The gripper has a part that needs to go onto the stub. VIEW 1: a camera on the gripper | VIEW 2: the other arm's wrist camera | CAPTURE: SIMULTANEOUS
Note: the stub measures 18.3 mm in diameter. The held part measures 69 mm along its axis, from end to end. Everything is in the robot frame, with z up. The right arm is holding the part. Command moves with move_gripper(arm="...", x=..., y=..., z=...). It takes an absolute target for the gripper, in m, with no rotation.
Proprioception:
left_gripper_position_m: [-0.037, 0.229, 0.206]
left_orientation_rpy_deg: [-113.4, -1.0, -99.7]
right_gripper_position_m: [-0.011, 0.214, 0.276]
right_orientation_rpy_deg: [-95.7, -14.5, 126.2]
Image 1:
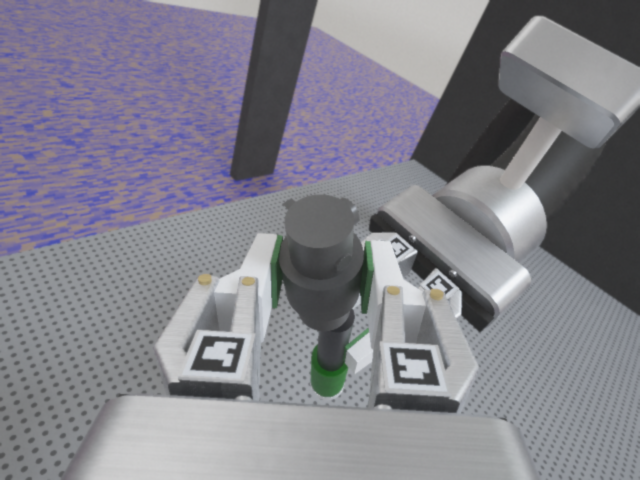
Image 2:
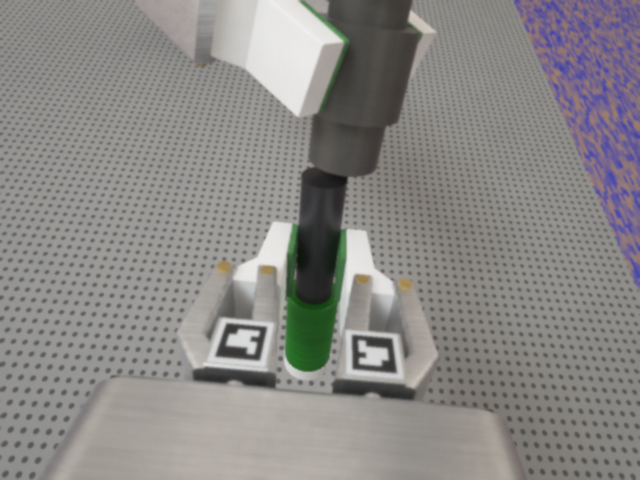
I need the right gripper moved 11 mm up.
move_gripper(arm="right", x=-0.011, y=0.214, z=0.287)
